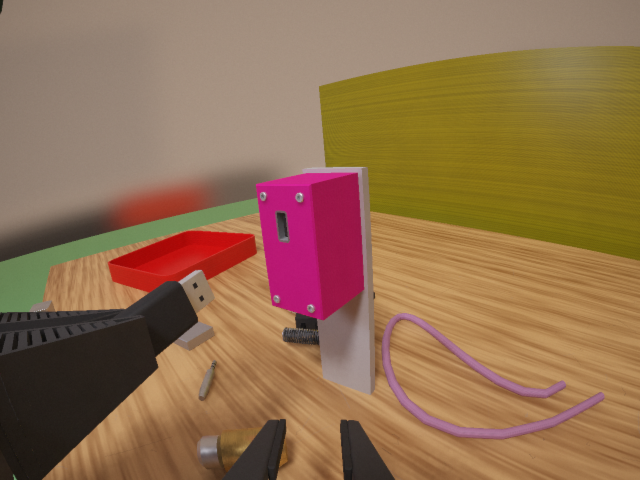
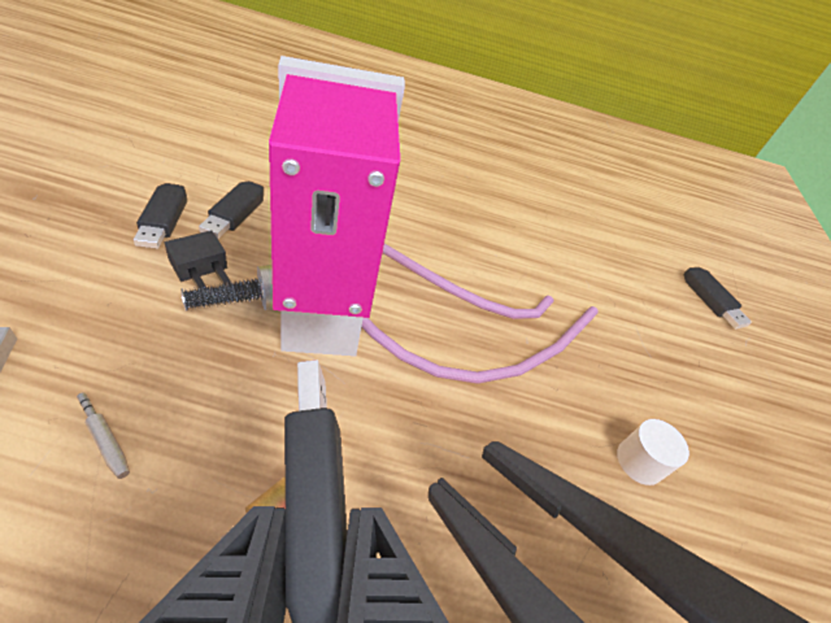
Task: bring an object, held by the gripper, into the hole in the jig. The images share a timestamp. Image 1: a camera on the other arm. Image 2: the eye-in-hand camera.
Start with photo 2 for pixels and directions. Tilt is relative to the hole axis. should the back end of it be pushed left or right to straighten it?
left
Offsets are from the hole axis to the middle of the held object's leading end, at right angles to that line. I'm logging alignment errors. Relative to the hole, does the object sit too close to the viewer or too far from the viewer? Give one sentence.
It sits too far from the viewer.
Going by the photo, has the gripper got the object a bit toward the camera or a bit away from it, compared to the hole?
A bit away from the camera, 10.0 mm.
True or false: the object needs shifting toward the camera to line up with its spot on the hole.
True
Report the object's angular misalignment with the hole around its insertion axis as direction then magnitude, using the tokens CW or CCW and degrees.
CCW 11
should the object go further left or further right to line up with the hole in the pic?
further left
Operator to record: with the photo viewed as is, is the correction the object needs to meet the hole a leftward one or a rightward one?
Leftward
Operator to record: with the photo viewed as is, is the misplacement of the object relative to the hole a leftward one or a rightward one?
Rightward
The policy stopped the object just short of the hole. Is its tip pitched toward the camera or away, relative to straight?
Its tip is pitched toward the camera.
